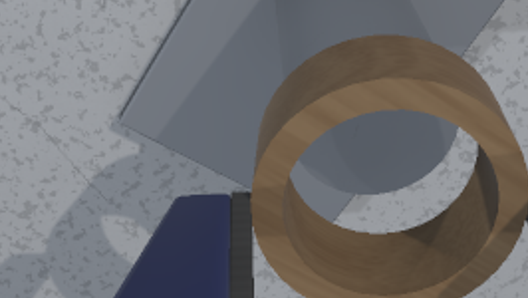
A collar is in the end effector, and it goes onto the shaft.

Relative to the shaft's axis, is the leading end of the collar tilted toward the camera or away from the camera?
Away
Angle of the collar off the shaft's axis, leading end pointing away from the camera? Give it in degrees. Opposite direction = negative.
4.0
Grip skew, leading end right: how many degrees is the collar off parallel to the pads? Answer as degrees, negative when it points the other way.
4.1
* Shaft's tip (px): (375, 121)
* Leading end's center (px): (382, 152)
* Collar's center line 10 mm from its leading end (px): (388, 190)
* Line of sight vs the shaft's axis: 30.0°
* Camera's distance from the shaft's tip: 11.6 cm
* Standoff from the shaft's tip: 8.0 mm
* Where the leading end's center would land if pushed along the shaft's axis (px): (374, 123)
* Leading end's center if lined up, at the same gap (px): (383, 150)
